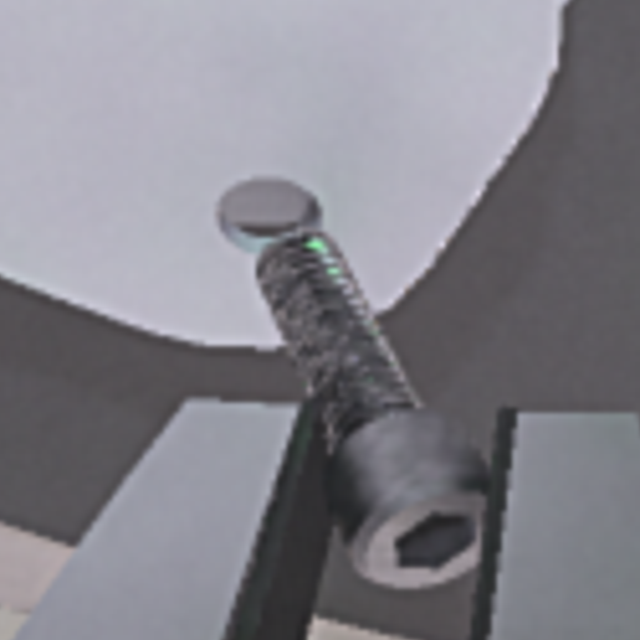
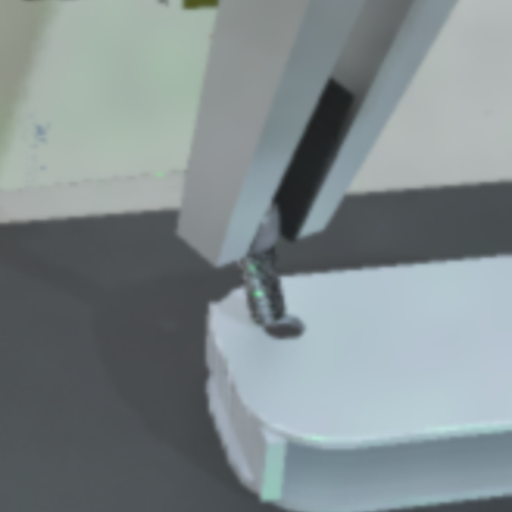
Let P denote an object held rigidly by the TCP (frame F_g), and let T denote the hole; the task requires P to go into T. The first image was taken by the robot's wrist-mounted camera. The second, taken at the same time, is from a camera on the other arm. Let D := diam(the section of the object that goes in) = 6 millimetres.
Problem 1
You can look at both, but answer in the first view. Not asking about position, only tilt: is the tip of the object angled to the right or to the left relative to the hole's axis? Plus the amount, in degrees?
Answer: 18° left
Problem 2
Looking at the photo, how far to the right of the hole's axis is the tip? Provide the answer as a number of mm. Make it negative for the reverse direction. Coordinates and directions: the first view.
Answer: 1.8
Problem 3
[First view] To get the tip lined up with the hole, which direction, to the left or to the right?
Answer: Left
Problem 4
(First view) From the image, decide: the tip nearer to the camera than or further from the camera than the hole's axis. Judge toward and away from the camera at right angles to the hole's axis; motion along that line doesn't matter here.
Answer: Further
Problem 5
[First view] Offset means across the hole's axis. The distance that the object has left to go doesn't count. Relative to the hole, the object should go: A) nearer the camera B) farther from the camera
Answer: A
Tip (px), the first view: (296, 260)
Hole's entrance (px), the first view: (269, 217)
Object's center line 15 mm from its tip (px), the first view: (373, 419)
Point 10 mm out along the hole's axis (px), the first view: (265, 326)
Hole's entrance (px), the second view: (283, 326)
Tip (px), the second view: (268, 314)
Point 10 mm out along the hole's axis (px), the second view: (289, 275)
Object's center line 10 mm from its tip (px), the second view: (259, 272)
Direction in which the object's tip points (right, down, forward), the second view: [0.18, 0.63, 0.76]
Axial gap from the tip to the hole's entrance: 2.0 mm
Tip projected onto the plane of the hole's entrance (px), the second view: (267, 324)
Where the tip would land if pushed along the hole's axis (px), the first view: (296, 240)
